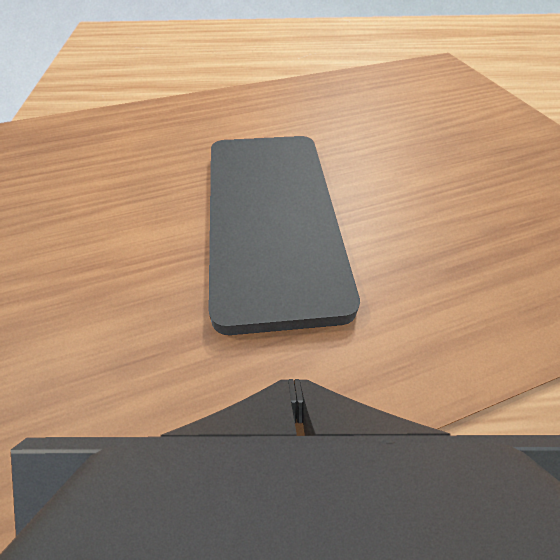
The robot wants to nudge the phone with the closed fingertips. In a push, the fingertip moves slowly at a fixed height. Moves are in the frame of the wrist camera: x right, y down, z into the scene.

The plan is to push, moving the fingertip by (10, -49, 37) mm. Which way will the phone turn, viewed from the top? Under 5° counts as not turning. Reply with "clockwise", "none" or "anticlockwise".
anticlockwise

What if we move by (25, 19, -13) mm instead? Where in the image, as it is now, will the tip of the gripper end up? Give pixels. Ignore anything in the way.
(367, 455)
